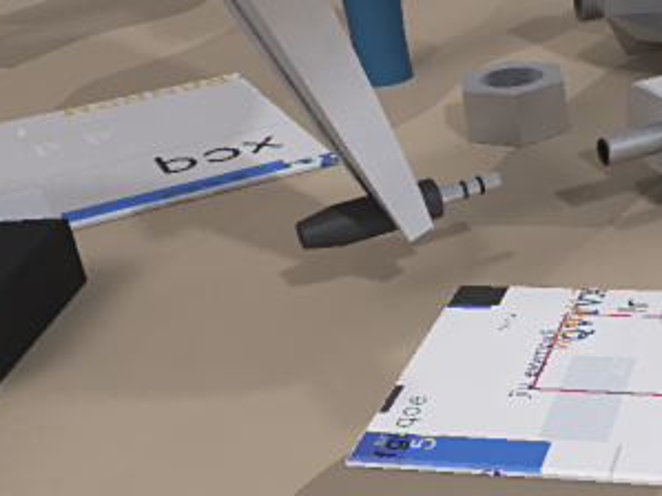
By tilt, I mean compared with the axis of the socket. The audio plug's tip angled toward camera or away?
away
